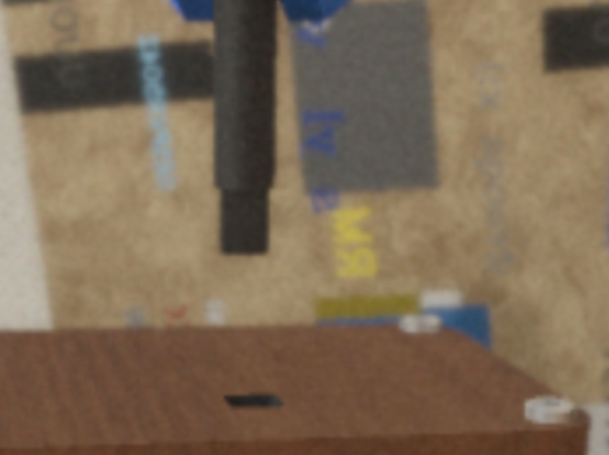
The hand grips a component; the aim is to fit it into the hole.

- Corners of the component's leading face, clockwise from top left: [221, 248], [265, 249], [266, 256], [221, 255]
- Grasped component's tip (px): [243, 252]
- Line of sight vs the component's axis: 82 degrees
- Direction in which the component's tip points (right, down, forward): [-0.03, 0.94, 0.33]
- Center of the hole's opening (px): [253, 400]
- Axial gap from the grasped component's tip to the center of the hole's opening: 17.4 mm
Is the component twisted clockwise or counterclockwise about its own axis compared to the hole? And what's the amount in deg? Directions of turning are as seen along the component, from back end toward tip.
Hard to tell from this view: probably between 29 degrees clockwise and 4 degrees counterclockwise. A closer look or another angle would help.
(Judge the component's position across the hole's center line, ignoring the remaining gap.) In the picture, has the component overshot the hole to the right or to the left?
It has overshot to the left.
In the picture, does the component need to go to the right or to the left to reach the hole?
It needs to go to the right.
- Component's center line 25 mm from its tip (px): [245, 19]
